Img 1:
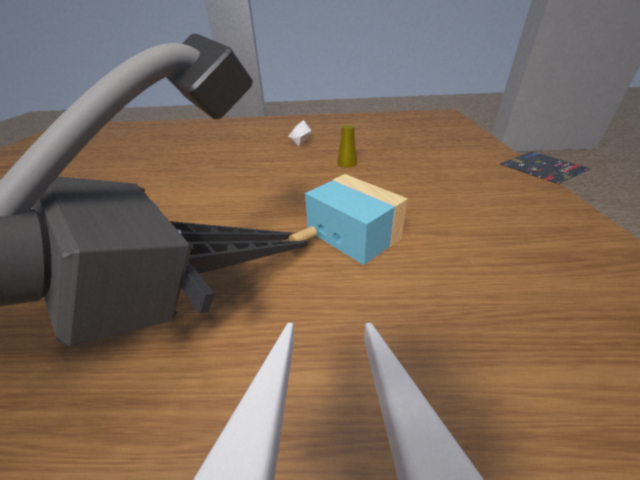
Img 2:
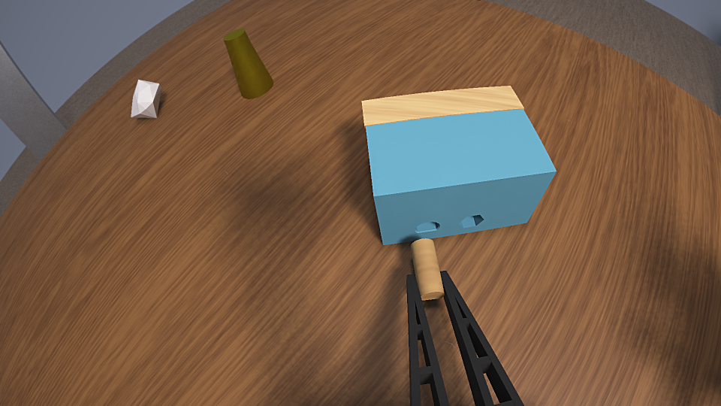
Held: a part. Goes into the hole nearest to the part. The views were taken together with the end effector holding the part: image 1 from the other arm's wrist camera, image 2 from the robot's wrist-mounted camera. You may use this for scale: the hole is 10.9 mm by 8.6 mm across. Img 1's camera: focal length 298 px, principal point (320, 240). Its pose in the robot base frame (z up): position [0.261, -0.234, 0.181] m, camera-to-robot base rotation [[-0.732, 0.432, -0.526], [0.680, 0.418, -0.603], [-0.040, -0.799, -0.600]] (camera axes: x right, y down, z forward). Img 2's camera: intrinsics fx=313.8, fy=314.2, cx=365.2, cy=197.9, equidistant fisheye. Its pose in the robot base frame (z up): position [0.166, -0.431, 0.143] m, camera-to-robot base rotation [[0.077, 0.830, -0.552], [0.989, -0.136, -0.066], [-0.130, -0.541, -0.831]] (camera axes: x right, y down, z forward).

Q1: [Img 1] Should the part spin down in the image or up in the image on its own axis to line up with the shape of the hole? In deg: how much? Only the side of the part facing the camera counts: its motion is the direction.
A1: 6 deg up
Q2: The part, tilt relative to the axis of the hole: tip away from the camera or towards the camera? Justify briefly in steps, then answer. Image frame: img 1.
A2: If it were straight, the part would be seen about 59° from end-on
It's seen about 54° from end-on
Its rear end leans 59 - 54 = 5° towards the camera, so its tip points away from the camera
Answer: away
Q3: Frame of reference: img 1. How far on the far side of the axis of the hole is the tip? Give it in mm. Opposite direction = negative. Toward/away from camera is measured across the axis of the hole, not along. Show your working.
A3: Img 1: tip at (313, 231), hole at (321, 229)
Img 2: tip at (422, 244), hole at (427, 228)
Let g be the gap along the axis, d the offset away from img 1's camera, and s the offset downward in img 1
s ≈ -2.7 mm
In img 1 it looks 8.2 mm out along the axis: 0.84 g + 0.55 d = 8.2
In img 2 it looks -3.8 mm across the axis (right is positive): -0.82 d + 0.58 s = -3.8
Solving: g = 8.0 mm, d = 2.7 mm
Answer: 2.7
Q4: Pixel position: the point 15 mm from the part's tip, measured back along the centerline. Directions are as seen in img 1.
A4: (301, 236)
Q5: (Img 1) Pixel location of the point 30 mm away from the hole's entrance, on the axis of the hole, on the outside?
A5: (298, 243)
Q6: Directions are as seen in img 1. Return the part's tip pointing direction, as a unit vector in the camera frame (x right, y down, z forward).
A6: [0.73, -0.35, 0.59]
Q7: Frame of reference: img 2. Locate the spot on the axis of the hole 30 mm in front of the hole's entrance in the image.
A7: (438, 289)
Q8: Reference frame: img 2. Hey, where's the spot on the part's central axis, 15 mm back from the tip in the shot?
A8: (427, 274)
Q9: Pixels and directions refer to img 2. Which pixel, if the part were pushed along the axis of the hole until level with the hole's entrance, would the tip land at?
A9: (419, 229)
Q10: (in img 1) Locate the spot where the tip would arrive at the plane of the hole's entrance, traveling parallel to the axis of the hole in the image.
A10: (319, 228)
